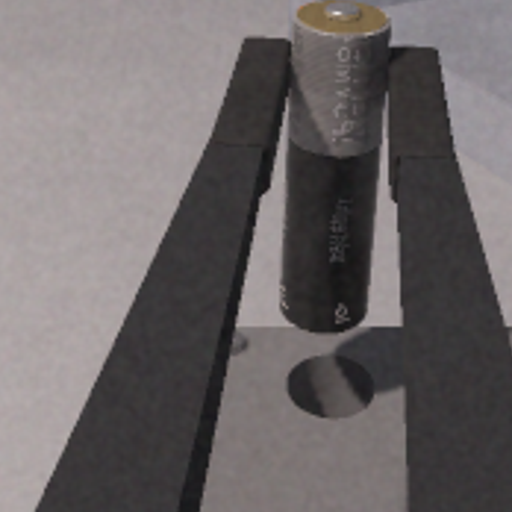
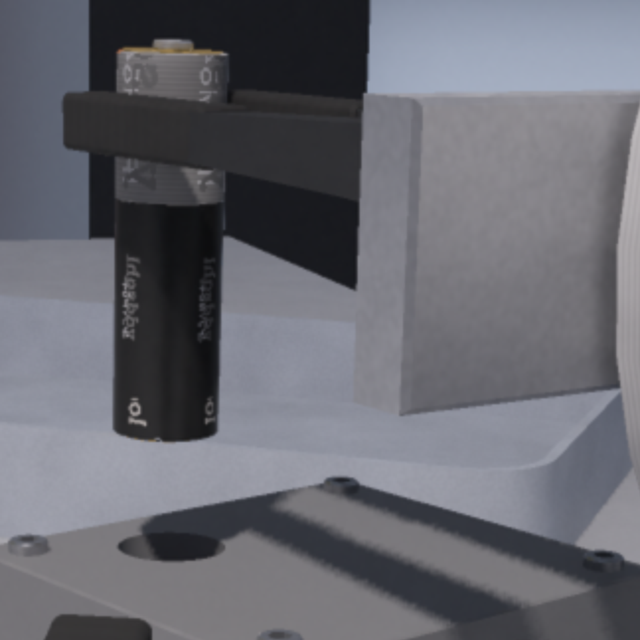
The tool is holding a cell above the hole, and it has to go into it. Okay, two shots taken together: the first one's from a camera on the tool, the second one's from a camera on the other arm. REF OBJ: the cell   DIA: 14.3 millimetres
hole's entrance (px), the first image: (330,385)
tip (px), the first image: (323,306)
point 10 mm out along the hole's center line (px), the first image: (333,336)
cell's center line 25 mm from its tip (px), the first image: (332,169)
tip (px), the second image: (165,432)
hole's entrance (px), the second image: (171,546)
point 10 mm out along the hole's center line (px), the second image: (172,476)
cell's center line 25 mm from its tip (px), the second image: (169,246)
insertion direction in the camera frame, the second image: [-0.02, 0.96, 0.26]
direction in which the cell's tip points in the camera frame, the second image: [-0.03, 0.97, 0.26]
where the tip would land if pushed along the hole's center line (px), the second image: (164,550)
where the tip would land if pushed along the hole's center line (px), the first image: (319,389)

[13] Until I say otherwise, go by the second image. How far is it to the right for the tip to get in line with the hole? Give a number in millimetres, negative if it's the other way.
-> +1.0

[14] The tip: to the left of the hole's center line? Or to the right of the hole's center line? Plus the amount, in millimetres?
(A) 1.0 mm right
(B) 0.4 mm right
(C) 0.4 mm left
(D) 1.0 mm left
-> D

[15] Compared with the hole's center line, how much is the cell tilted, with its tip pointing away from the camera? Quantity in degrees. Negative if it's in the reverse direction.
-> 0

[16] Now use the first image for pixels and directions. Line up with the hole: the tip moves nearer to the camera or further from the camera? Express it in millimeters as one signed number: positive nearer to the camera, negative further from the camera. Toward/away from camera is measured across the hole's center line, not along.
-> -1.1
